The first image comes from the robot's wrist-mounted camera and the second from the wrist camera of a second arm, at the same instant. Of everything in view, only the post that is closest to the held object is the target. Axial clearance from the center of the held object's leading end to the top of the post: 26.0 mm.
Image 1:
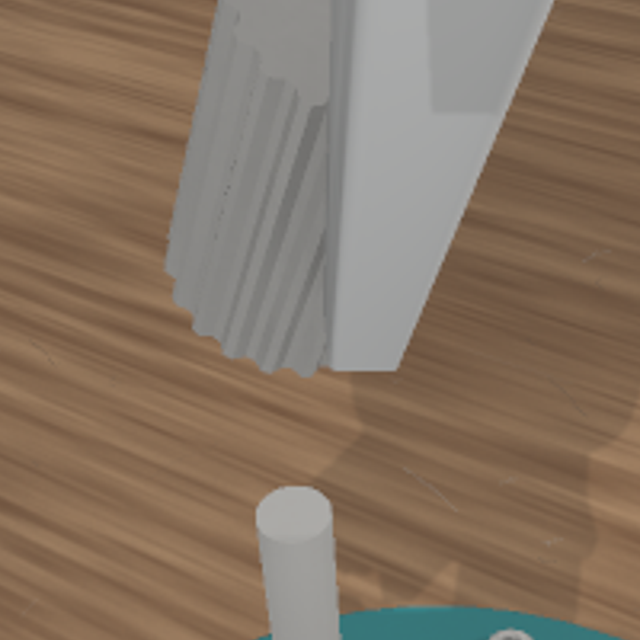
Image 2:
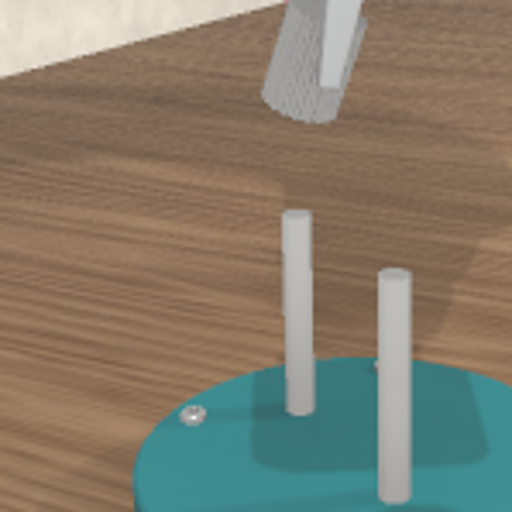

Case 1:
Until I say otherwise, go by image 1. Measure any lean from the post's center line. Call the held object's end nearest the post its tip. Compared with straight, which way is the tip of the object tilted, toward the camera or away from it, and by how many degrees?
Away from the camera, 13°

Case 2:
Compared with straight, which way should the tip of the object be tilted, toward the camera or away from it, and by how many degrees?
Toward the camera, 13°

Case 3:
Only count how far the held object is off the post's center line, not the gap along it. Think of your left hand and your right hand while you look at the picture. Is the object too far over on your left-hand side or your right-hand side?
It's too far over on the right-hand side.
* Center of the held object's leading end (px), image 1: (285, 273)
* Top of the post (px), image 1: (293, 514)
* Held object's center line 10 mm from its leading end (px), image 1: (319, 174)
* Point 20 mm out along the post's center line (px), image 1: (275, 339)
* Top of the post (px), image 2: (296, 213)
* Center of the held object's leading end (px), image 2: (298, 104)
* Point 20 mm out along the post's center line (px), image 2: (294, 130)
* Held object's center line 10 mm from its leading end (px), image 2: (311, 64)
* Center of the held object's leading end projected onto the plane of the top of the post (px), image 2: (301, 213)
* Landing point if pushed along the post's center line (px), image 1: (307, 512)

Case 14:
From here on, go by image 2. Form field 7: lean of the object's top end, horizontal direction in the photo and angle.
Right, 18°

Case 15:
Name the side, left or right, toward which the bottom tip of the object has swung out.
left

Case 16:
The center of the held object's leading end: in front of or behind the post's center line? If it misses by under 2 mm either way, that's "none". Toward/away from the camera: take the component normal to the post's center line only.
none

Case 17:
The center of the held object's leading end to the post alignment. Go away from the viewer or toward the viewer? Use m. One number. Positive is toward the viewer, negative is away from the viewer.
0.000

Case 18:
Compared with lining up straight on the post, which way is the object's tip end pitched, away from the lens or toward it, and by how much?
Away from the lens, 11°

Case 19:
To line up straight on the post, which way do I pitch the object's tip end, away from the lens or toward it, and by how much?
Toward the lens, 11°

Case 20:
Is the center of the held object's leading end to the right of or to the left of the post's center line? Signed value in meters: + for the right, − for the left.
+0.001
